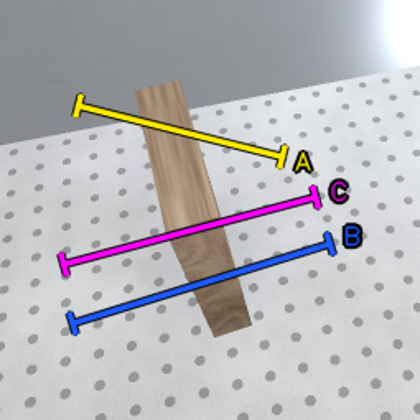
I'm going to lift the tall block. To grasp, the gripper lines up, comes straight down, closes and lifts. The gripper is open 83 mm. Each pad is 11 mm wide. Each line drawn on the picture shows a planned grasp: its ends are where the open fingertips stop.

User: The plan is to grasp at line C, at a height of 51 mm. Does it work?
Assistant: Yes.
